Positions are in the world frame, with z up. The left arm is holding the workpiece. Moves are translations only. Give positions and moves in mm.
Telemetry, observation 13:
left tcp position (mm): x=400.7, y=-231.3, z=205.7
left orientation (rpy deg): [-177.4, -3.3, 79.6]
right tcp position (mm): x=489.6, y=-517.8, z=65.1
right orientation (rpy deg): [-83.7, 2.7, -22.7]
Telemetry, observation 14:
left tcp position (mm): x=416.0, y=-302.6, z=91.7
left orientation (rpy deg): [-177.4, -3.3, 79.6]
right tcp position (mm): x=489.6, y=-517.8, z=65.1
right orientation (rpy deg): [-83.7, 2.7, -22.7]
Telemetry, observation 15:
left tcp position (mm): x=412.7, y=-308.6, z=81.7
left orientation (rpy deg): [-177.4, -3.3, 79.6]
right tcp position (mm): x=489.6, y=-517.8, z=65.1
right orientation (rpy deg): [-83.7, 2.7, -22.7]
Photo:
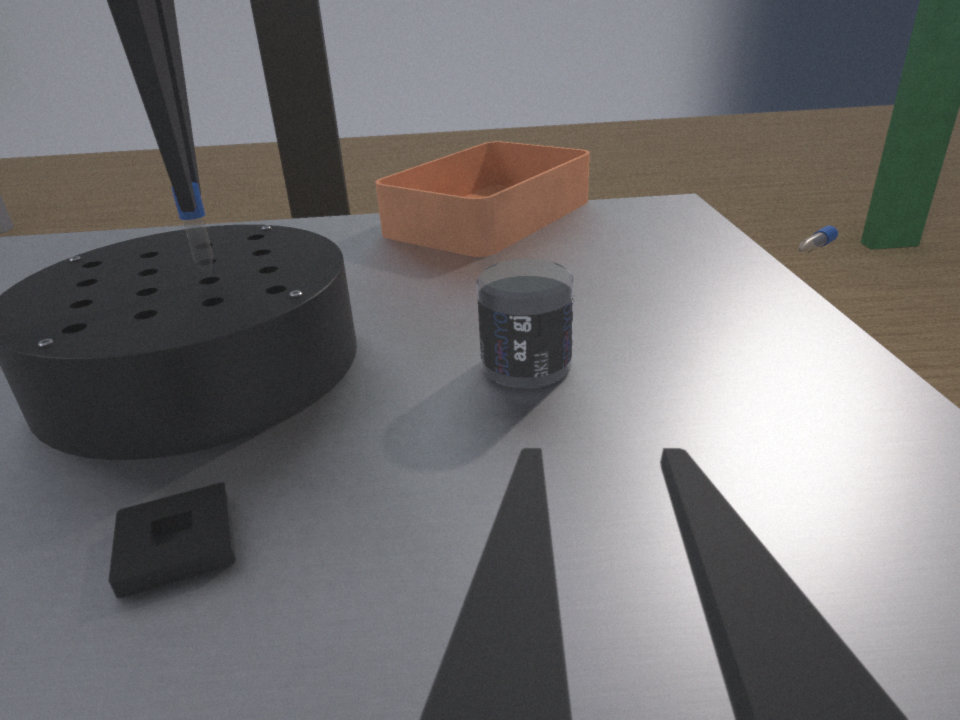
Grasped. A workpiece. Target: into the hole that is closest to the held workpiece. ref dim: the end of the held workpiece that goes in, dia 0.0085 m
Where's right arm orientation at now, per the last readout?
[-83.7, 2.7, -22.7]
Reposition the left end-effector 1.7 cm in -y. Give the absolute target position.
x=412.7, y=-325.6, z=81.7
